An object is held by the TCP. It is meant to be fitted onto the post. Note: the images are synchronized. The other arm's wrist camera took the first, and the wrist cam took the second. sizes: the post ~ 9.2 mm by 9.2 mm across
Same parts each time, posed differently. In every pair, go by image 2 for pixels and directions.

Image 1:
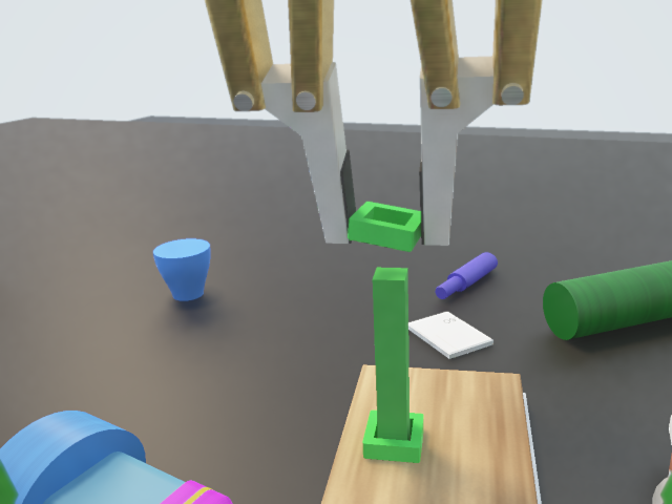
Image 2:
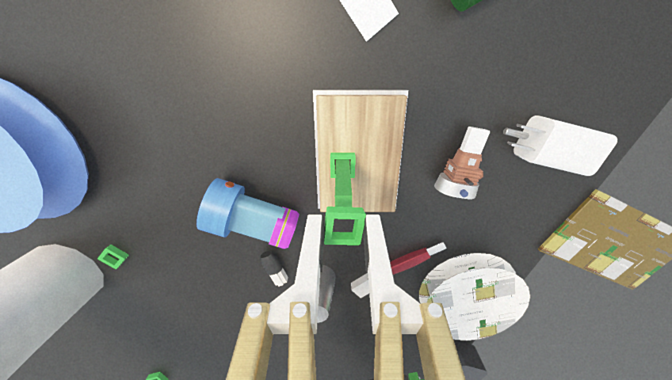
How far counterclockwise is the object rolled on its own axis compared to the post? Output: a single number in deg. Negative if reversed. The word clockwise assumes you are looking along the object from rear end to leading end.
-7.3
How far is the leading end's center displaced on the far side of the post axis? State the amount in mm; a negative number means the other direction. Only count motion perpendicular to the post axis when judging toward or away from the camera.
3.3
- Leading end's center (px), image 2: [342, 222]
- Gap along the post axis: 12.8 mm

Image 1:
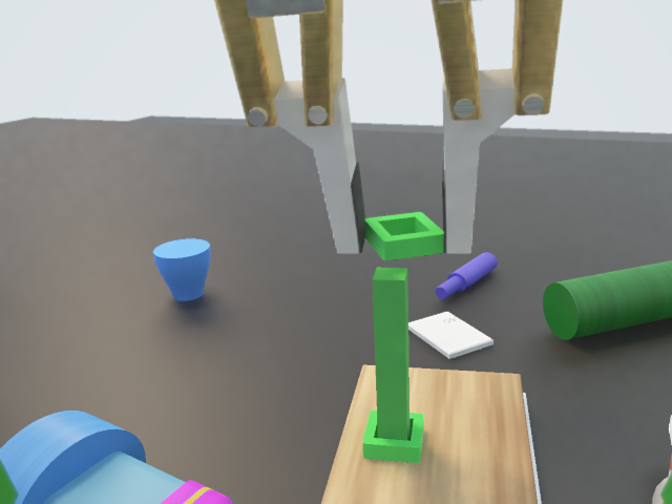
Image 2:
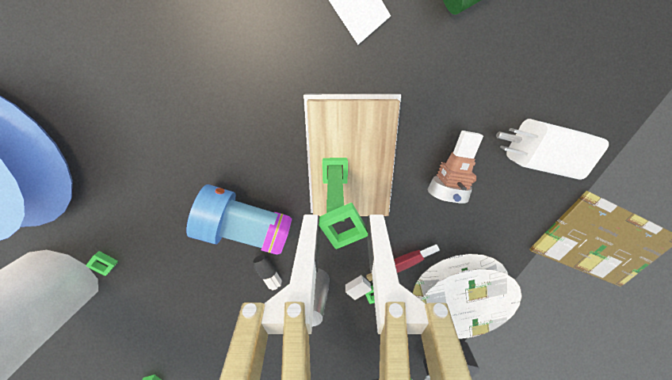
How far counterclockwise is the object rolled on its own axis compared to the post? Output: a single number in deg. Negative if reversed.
26.5
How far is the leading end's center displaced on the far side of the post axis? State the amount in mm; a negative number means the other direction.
-0.7
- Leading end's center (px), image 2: [343, 222]
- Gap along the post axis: 8.6 mm

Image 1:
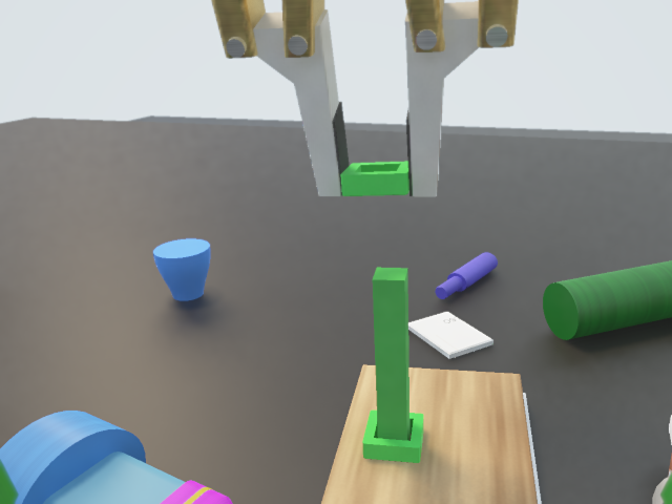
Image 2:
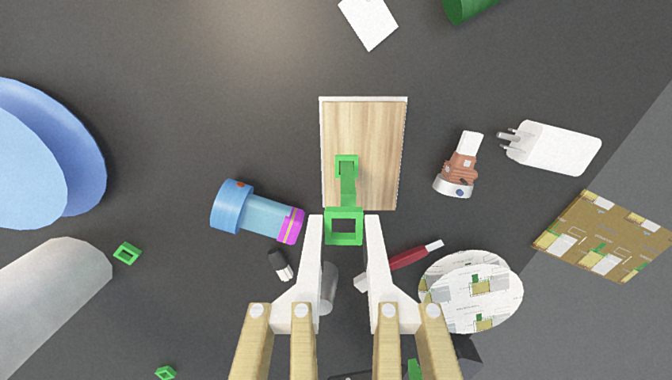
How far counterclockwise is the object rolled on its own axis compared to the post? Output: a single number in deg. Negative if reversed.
0.0
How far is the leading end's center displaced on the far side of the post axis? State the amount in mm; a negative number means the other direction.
-1.9
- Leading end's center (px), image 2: [343, 222]
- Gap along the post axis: 24.8 mm

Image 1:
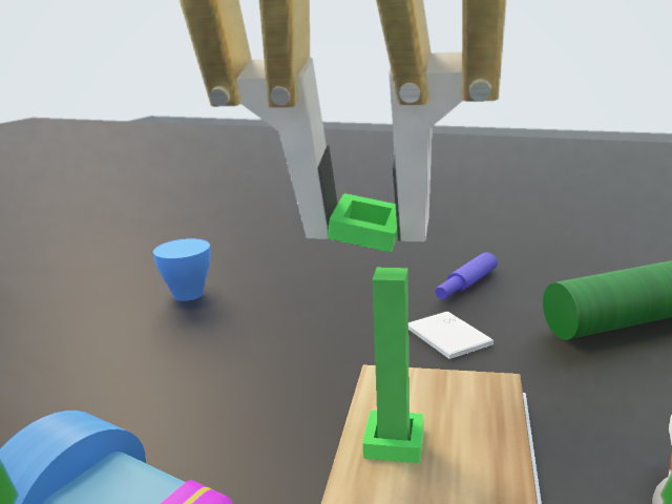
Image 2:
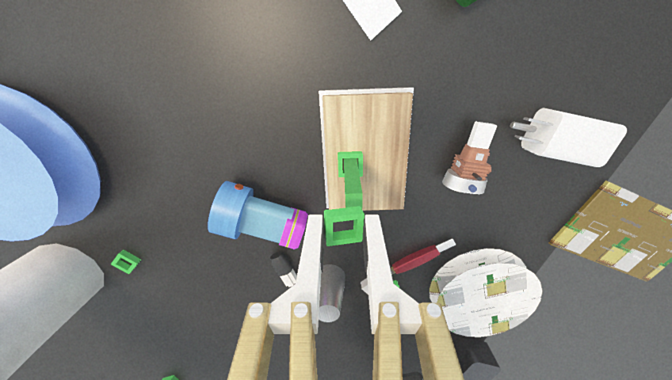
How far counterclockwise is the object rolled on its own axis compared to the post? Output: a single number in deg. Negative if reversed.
-1.9
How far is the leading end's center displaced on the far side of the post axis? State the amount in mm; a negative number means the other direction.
3.5
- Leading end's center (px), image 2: [342, 222]
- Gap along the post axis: 14.1 mm

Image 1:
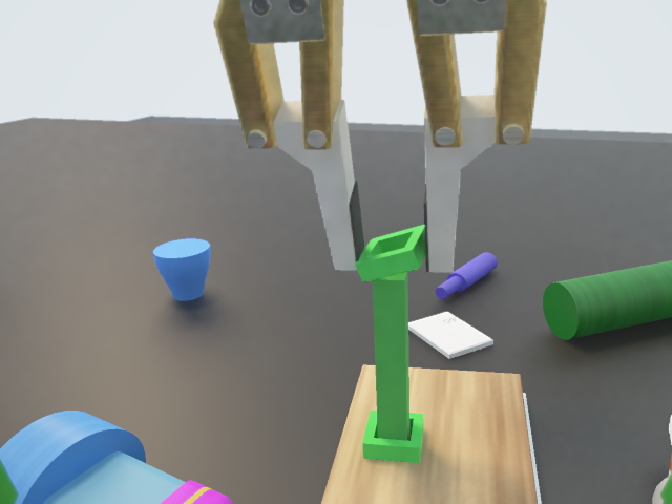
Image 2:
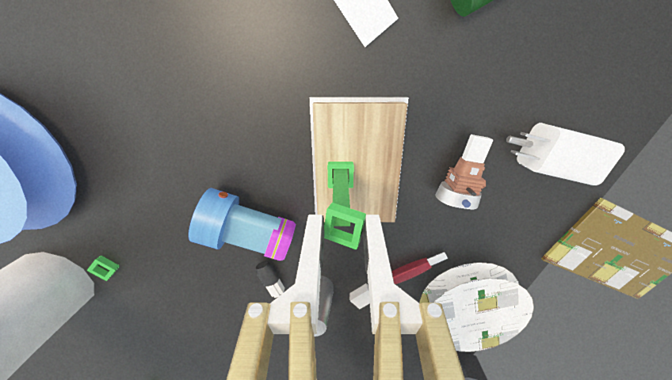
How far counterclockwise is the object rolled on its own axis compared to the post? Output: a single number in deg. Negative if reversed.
-8.7
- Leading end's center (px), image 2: [345, 222]
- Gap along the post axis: 3.7 mm
